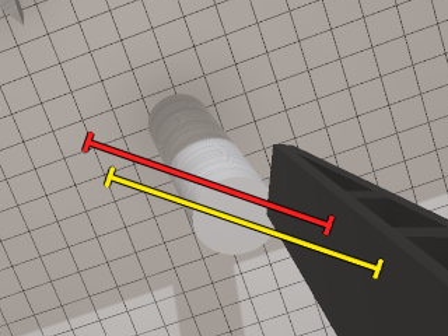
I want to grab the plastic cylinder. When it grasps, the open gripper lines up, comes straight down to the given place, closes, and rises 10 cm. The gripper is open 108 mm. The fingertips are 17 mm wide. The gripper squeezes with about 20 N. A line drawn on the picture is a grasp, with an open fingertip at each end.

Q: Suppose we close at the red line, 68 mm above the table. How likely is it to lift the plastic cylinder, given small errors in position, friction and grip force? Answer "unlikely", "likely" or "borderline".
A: likely
